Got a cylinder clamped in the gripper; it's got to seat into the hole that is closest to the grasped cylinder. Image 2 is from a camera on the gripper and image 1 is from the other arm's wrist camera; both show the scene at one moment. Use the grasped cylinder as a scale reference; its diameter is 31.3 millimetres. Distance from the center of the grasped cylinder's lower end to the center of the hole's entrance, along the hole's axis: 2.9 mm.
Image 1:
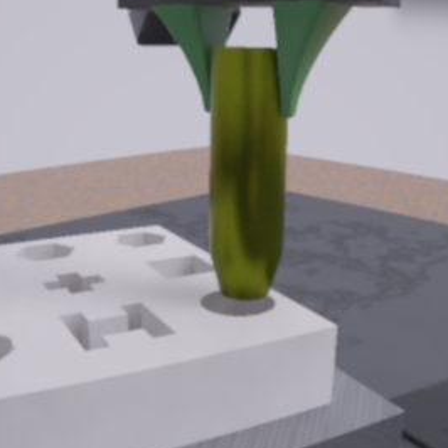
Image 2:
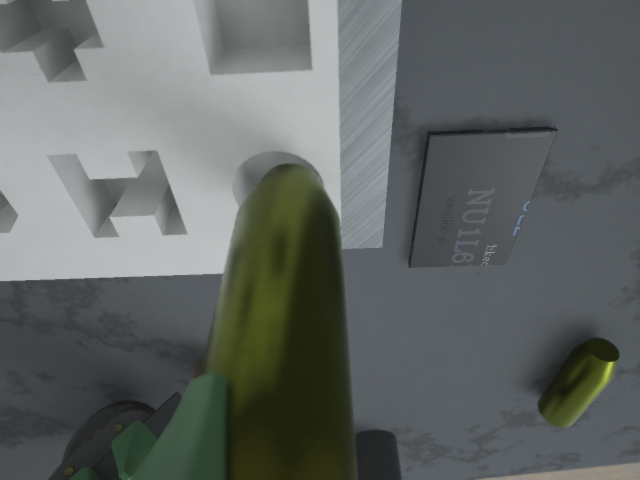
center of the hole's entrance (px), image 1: [237, 302]
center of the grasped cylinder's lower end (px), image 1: [244, 291]
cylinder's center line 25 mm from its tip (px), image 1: [246, 235]
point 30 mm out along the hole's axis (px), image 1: [239, 232]
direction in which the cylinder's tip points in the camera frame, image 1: [-0.02, 0.96, 0.27]
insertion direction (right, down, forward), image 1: [-0.01, 0.96, 0.28]
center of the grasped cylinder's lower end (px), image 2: [291, 190]
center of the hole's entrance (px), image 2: [278, 191]
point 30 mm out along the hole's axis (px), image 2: [270, 253]
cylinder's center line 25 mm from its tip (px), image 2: [287, 241]
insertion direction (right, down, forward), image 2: [0.00, -0.68, 0.73]
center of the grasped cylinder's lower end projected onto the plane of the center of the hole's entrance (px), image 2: [291, 185]
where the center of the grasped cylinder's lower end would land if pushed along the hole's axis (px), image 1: [244, 298]

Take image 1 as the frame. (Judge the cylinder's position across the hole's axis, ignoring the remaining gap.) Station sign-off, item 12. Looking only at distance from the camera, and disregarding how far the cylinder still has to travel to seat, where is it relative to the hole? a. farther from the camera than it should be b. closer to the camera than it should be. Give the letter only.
a

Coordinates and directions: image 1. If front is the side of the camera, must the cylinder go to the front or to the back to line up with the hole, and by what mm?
To the front, 4.7 mm.

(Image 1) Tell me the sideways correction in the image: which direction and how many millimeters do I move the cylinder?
Left, 2.8 mm

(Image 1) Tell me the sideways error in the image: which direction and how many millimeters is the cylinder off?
Right, 2.8 mm

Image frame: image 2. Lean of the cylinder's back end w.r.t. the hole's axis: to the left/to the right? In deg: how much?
0 degrees
